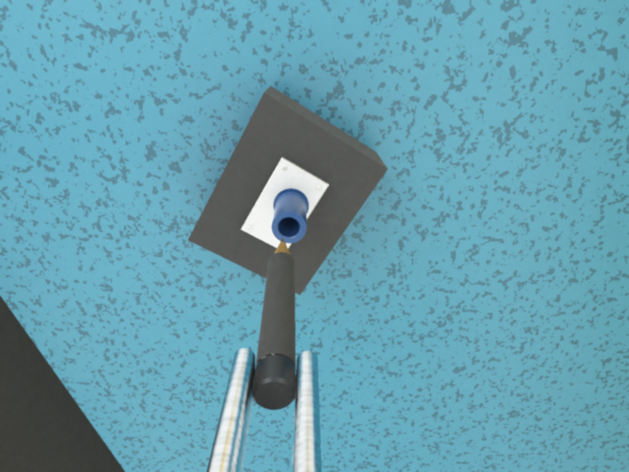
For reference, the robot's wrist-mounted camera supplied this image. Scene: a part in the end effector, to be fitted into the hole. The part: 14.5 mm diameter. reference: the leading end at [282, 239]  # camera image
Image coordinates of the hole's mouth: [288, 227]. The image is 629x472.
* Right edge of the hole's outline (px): [299, 229]
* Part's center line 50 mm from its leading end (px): [280, 280]
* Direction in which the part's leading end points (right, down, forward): [-0.05, -0.41, 0.91]
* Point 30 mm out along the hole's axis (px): [286, 247]
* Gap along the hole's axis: 28.9 mm
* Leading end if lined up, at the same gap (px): [287, 246]
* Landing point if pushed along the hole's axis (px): [285, 221]
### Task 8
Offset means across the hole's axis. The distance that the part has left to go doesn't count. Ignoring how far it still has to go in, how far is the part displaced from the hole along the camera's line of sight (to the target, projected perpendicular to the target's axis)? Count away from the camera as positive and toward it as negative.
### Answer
-4.7 mm
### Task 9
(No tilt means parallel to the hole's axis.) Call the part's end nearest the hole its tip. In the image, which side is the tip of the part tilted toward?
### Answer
Left
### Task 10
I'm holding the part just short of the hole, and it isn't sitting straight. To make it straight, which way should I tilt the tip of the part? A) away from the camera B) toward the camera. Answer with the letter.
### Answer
B
